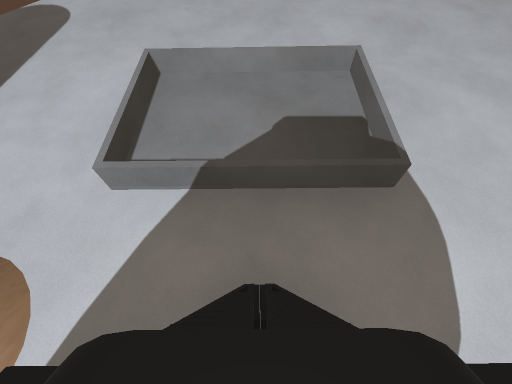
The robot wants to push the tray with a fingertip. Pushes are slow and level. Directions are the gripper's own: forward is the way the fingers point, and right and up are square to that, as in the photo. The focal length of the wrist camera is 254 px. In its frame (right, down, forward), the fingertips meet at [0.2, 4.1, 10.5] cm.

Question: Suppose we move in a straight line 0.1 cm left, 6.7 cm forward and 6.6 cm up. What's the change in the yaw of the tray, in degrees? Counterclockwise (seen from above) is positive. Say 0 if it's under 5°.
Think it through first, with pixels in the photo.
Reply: The push goes from [259, 290] to [256, 128].
In the photo, it goes mostly up.
The center of mass is at [252, 113].
The push's line passes through the center of mass.
Pushing up, through the center of mass, slides it with almost no turn.
Answer: 0
